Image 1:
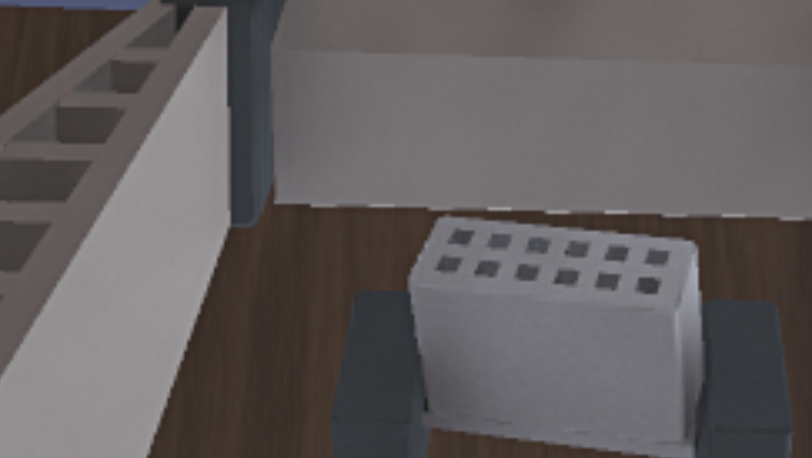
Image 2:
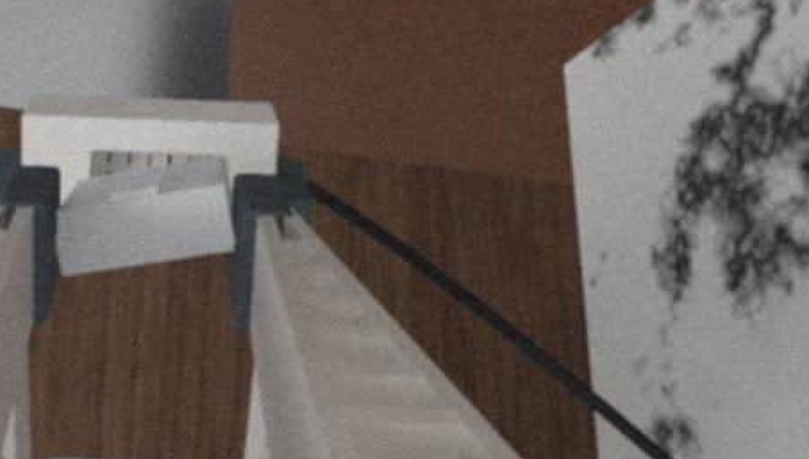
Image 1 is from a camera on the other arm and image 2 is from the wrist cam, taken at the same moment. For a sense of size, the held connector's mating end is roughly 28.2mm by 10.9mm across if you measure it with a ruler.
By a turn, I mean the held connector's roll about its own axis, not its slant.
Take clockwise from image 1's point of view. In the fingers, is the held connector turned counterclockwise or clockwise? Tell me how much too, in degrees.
13.6° clockwise
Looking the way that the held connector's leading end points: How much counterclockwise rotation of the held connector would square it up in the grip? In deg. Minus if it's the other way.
-13.6
